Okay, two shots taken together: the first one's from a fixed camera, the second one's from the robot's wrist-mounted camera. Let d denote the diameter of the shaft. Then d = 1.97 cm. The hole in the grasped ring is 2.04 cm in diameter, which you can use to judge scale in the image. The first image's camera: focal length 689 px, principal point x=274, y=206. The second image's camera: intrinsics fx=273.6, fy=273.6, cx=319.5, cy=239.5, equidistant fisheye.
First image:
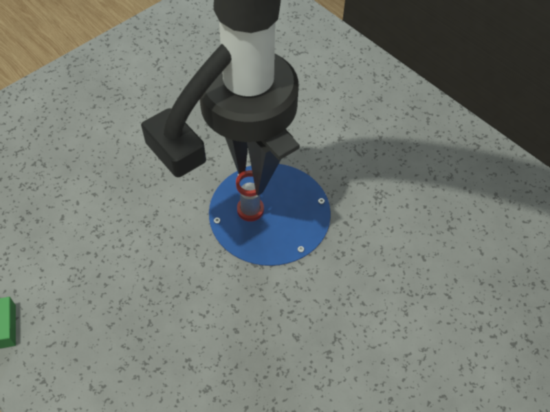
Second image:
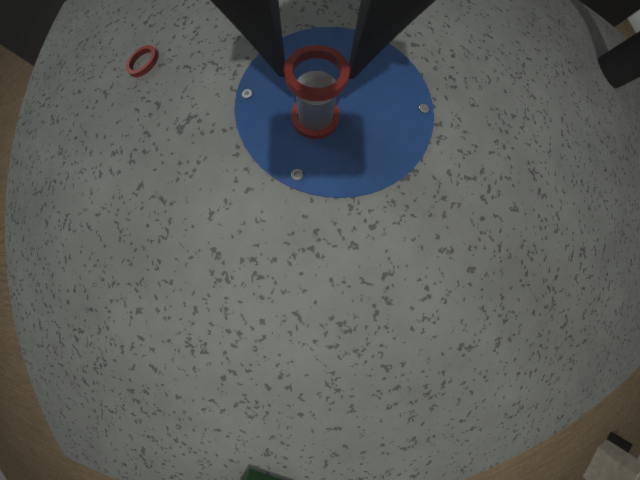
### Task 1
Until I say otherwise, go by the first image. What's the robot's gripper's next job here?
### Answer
It's lined up and straight, so push it straight on.
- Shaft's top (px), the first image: x=250, y=190
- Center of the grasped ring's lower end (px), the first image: x=250, y=185
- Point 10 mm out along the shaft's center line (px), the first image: x=249, y=185
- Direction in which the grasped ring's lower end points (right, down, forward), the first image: [-0.02, 0.55, 0.83]
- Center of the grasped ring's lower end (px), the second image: x=316, y=75
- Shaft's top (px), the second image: x=316, y=87
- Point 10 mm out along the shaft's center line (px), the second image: x=316, y=75
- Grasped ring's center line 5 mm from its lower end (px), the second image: x=316, y=69
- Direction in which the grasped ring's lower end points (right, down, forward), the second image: [-0.03, 0.01, 1.00]
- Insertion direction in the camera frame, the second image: [-0.03, 0.01, 1.00]
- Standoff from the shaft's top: 9.5 mm
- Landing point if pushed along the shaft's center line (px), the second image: x=316, y=87
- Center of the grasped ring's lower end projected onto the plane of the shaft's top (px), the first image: x=250, y=190
